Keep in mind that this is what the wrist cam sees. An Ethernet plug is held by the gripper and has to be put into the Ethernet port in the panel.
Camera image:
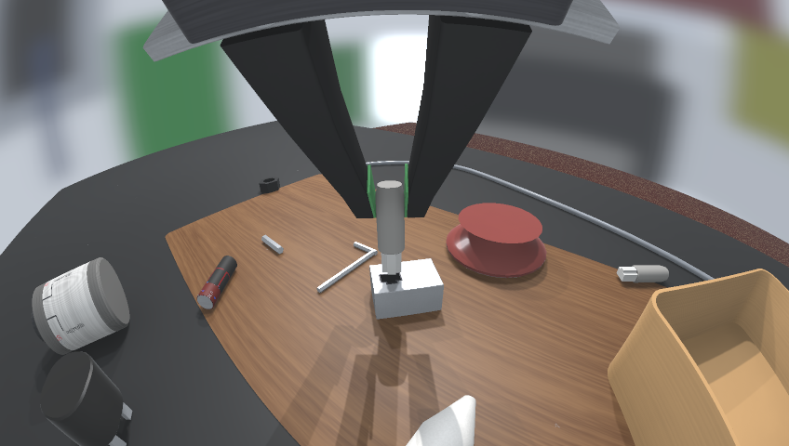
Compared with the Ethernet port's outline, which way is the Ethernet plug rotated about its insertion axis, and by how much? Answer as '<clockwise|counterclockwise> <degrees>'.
clockwise 10
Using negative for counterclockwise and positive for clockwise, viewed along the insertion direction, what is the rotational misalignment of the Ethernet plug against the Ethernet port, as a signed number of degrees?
+10°
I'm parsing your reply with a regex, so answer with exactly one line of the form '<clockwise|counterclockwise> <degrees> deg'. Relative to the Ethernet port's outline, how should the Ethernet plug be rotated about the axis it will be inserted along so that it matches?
counterclockwise 10 deg
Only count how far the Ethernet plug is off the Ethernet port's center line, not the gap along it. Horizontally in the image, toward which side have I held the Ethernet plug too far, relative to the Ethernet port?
The right.
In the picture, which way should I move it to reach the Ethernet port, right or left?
left
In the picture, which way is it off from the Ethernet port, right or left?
right
